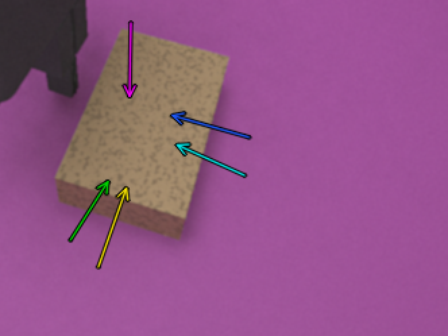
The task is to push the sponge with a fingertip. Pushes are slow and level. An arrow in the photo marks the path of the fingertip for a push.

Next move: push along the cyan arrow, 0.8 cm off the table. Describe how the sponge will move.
It slides along with almost no turn.

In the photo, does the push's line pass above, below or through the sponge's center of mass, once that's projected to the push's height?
Through it

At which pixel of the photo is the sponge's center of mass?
(148, 125)

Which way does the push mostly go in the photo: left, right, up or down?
left
